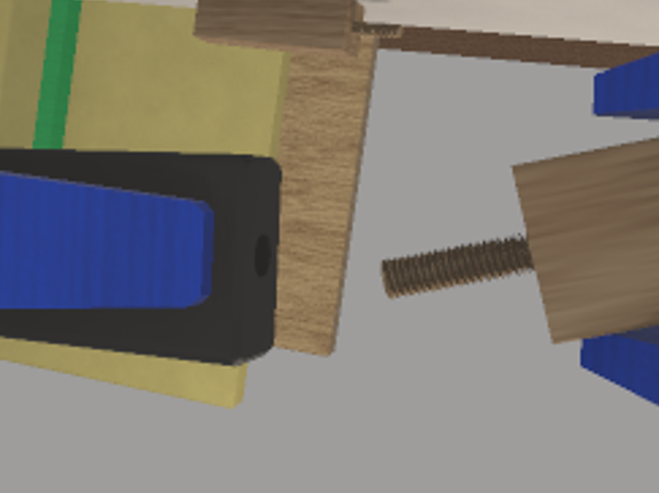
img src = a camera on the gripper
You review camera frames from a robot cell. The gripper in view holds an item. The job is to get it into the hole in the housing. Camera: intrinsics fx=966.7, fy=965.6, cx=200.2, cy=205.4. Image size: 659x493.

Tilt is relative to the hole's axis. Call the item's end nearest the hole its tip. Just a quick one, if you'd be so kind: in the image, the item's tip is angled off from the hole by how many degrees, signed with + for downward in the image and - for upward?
+15°
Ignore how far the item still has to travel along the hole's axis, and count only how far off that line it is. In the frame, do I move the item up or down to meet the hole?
up
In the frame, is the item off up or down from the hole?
down
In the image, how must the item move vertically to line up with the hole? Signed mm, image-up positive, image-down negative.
+2.4 mm
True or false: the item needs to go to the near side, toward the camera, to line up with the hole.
False
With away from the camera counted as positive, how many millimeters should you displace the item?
13.2 mm
